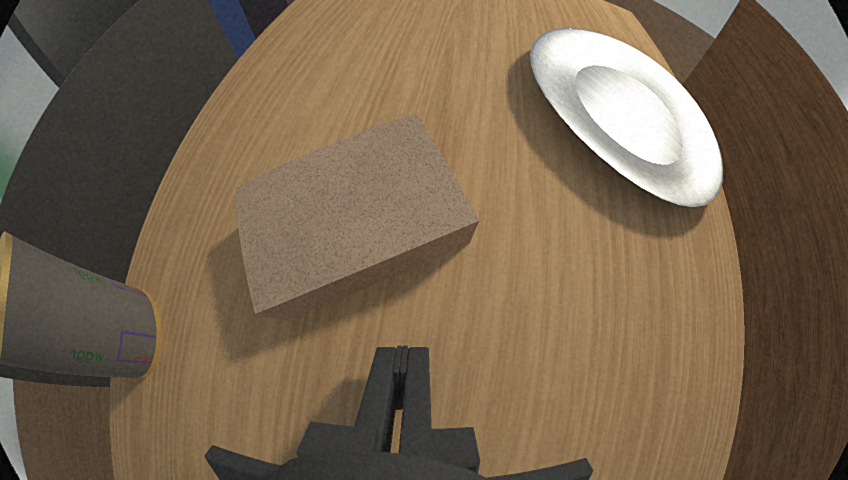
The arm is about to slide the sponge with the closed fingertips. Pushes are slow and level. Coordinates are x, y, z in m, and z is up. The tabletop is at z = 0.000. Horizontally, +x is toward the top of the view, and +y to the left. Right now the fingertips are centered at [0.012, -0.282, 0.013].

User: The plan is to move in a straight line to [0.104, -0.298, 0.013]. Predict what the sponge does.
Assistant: It slides, and turns counterclockwise by about 35° (seen from above).

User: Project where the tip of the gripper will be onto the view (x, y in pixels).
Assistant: [438, 180]

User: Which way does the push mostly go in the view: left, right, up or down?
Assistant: up

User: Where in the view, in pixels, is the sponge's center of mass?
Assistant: [346, 214]
